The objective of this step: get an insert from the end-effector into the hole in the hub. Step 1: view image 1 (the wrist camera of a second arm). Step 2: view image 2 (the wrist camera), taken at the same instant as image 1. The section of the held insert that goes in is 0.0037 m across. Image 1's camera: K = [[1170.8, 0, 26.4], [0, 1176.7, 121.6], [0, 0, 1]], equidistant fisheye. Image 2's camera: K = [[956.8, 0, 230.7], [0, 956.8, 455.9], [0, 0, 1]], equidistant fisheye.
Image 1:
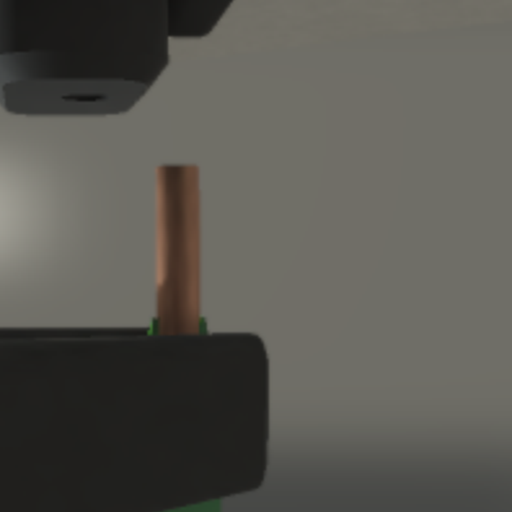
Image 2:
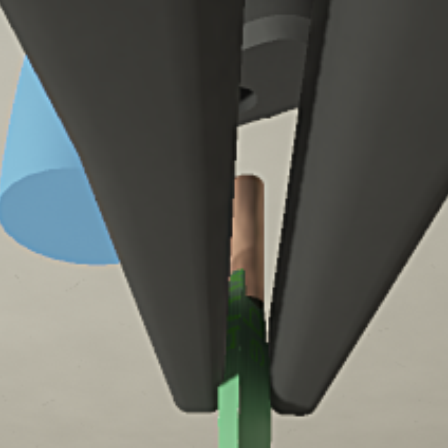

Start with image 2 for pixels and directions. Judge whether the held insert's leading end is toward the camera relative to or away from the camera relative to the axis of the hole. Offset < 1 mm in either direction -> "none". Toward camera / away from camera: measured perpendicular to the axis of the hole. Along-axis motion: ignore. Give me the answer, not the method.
Away
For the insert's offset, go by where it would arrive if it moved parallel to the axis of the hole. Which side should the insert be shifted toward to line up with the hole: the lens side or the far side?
the lens side
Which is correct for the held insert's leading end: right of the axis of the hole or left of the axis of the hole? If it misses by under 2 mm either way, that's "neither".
neither
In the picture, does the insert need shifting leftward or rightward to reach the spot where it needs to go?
It needs shifting leftward.
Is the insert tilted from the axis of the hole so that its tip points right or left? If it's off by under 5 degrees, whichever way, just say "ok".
ok
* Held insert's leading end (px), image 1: [177, 166]
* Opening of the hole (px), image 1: [86, 97]
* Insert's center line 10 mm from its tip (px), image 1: [178, 287]
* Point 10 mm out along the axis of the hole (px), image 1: [87, 222]
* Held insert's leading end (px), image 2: [247, 183]
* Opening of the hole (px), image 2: [237, 99]
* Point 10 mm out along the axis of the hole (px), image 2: [236, 173]
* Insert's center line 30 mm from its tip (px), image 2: [245, 436]
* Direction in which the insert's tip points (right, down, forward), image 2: [0.01, -0.94, 0.34]
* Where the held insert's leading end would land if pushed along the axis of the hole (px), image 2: [247, 145]
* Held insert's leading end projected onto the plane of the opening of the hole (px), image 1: [176, 102]
